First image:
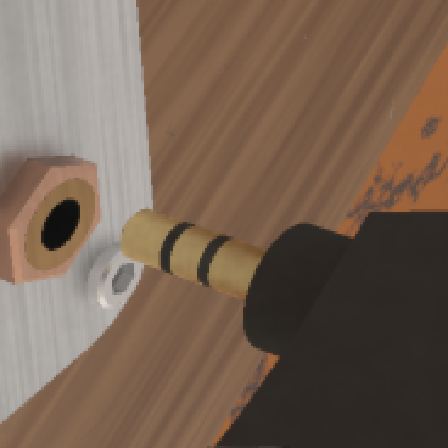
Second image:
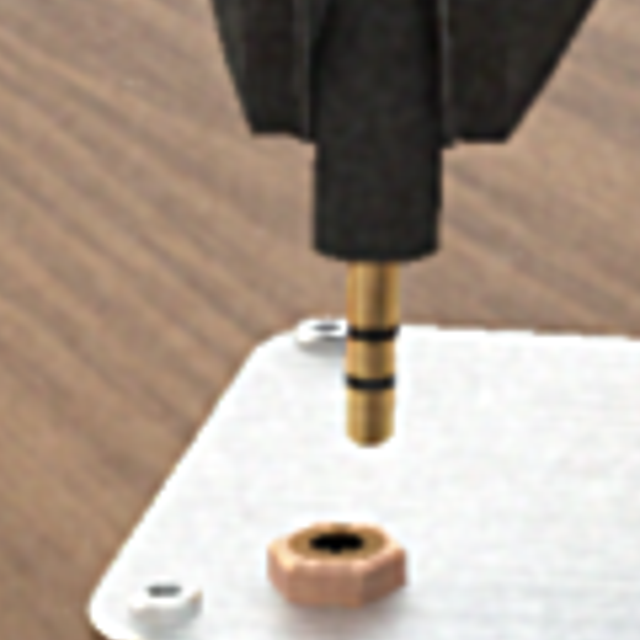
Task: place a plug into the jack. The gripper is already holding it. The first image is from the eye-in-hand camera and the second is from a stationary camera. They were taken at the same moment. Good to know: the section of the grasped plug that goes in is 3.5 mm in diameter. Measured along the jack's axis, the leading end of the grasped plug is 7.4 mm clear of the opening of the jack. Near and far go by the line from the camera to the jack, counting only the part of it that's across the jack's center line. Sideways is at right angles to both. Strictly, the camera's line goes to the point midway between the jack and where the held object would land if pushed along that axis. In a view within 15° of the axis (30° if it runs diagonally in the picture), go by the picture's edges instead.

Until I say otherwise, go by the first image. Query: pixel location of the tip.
(132, 231)
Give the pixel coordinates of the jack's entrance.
(60, 224)
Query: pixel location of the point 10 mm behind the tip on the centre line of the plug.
(240, 269)
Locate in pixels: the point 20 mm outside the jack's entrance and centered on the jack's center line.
(274, 303)
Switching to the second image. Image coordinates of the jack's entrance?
(337, 543)
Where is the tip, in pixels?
(368, 442)
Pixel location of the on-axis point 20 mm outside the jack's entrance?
(339, 265)
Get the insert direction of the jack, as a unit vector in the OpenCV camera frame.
[-0.05, 0.97, 0.25]
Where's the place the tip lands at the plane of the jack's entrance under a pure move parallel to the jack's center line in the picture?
(367, 543)
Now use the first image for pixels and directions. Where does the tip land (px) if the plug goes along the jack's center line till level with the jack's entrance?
(56, 203)
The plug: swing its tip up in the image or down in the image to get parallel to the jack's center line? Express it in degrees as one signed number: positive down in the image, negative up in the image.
0
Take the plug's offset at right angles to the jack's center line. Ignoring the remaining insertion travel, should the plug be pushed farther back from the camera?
Yes.
